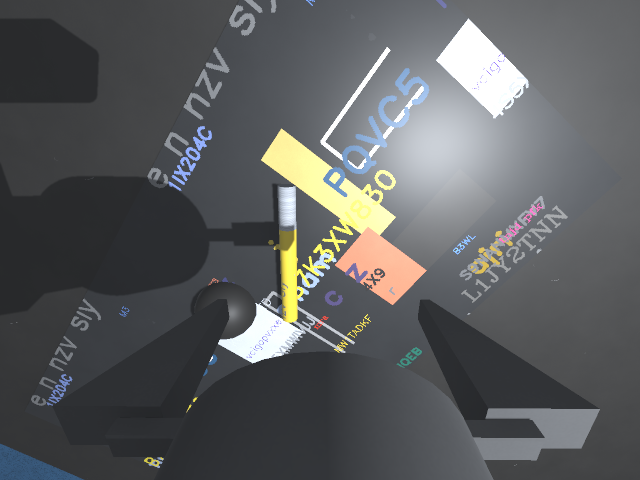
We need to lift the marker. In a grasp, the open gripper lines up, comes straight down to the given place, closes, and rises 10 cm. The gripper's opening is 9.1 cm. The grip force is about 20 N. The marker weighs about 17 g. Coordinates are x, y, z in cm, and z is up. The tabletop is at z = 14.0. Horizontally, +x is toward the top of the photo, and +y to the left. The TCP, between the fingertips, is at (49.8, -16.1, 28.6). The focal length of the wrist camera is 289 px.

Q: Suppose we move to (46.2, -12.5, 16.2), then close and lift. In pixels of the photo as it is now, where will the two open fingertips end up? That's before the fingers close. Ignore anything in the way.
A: (235, 263) and (333, 263)

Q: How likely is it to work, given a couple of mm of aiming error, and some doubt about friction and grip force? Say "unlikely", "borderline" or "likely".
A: unlikely
